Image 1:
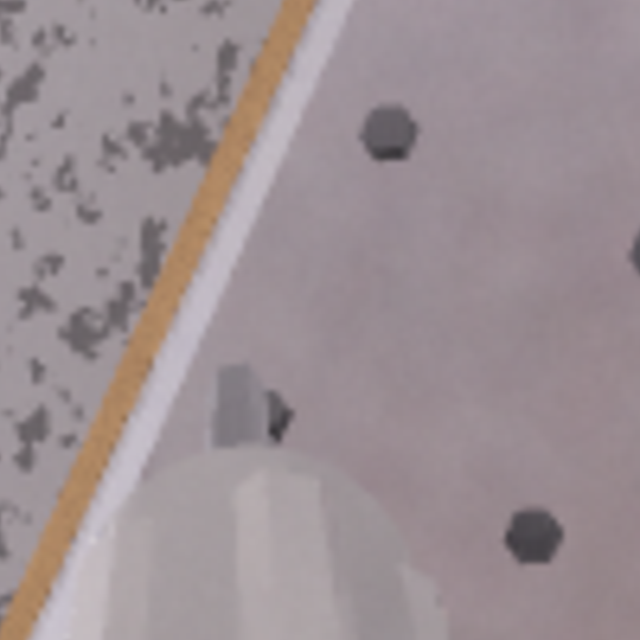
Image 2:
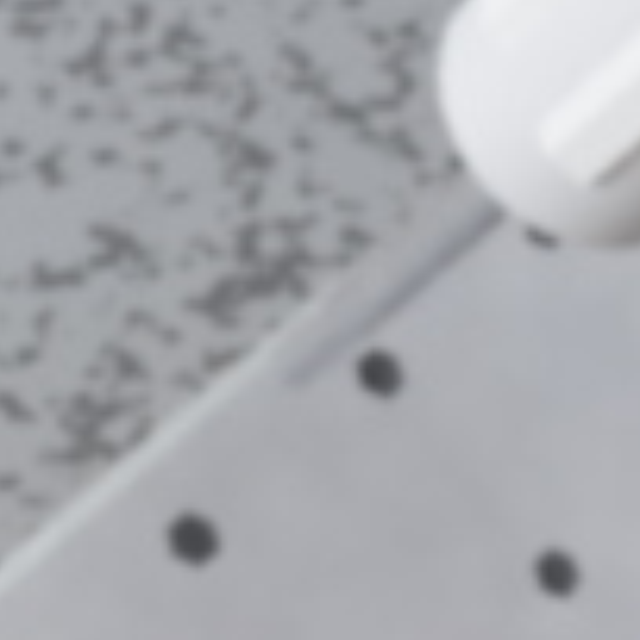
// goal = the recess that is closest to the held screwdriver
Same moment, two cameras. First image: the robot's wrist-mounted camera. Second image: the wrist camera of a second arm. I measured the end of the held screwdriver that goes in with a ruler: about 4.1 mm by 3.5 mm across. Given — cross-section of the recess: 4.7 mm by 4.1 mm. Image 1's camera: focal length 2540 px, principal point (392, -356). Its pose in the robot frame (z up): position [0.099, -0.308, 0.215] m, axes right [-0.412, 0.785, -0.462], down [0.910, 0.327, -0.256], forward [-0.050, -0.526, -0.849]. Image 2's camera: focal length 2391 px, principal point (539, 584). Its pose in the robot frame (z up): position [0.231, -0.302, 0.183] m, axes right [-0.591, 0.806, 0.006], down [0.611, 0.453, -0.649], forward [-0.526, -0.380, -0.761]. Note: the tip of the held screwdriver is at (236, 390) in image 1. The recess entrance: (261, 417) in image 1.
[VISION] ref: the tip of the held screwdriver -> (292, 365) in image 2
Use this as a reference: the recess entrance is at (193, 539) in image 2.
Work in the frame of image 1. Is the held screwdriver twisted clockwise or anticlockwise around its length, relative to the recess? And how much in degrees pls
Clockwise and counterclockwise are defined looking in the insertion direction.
Hard to tell from this view: somewhere between 1° clockwise and 27° anticlockwise. A closer look or another angle would help.
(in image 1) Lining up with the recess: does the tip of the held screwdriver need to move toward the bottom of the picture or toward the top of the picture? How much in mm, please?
Down, 7 mm
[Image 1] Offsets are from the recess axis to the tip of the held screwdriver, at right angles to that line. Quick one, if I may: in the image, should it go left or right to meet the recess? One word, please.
right
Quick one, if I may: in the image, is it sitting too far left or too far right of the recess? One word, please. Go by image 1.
left
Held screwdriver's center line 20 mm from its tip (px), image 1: (240, 481)
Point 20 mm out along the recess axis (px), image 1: (268, 501)
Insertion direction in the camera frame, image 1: [-0.07, 0.02, 1.00]
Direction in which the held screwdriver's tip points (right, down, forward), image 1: [-0.07, 0.02, 1.00]
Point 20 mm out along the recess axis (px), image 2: (290, 460)
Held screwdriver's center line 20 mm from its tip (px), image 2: (409, 260)
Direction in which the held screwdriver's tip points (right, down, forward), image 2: [-0.47, 0.27, 0.84]
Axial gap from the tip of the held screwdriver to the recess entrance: 19 mm
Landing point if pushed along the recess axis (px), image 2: (199, 449)
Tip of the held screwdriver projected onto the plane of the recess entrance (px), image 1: (232, 320)
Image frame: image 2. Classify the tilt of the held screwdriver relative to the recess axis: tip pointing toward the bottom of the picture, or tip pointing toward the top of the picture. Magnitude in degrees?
0°
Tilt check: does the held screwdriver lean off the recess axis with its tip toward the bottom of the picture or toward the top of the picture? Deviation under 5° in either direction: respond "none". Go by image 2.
none
